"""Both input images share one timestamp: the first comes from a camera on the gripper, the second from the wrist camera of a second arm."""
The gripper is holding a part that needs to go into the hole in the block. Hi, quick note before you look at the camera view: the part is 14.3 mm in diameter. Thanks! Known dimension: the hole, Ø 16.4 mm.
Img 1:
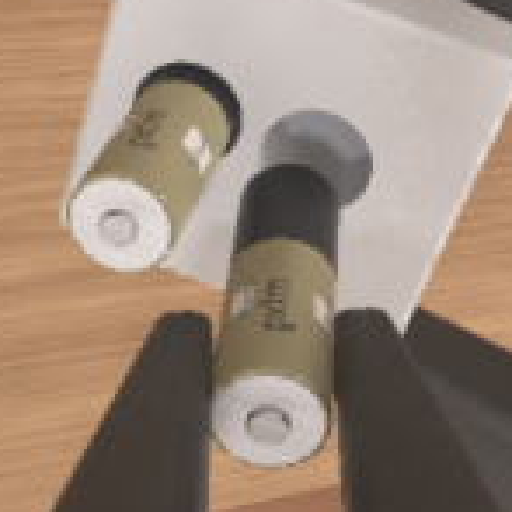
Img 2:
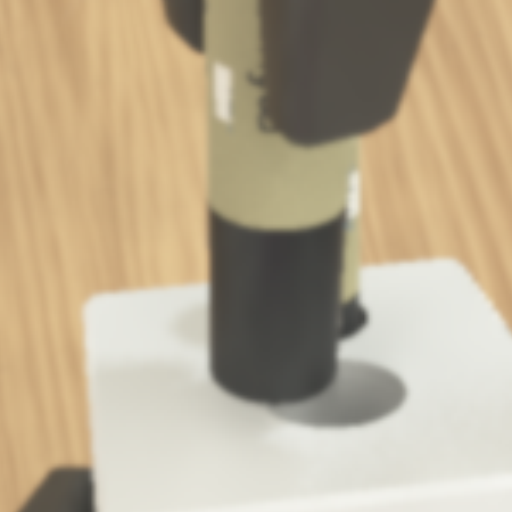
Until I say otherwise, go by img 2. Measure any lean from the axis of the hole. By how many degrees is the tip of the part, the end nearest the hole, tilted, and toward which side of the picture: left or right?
4° to the left
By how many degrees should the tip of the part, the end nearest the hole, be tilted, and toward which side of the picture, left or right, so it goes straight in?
4° to the right
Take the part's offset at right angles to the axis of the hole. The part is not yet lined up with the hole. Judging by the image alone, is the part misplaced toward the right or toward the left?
Toward the left
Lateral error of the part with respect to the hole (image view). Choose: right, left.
Left
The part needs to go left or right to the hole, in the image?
Right
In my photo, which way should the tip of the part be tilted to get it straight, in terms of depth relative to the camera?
Toward the camera
